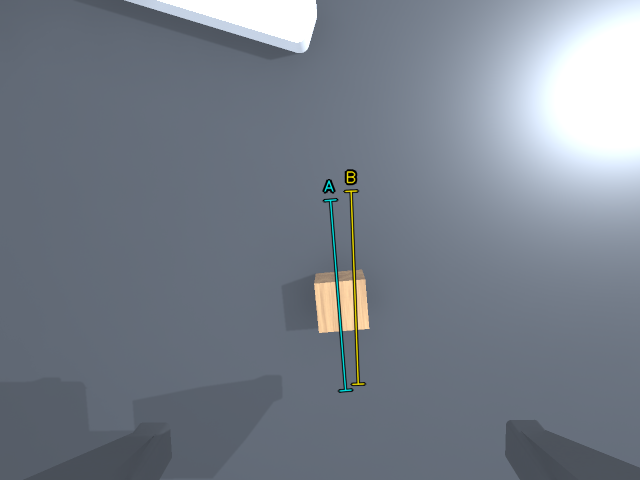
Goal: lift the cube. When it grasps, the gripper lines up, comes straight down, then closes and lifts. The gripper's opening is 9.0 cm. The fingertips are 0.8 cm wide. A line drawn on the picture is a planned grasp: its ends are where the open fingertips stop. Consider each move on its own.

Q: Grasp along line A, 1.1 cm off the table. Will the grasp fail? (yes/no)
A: no

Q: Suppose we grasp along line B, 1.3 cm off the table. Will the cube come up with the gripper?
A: Yes
